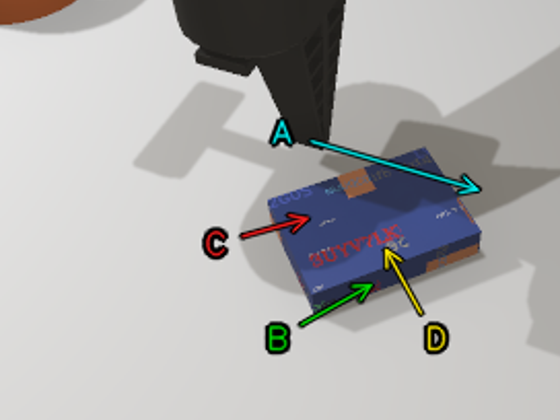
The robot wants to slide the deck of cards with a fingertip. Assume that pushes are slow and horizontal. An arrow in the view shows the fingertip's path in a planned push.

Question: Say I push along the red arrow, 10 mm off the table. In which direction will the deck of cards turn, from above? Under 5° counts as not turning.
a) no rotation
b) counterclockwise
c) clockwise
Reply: c
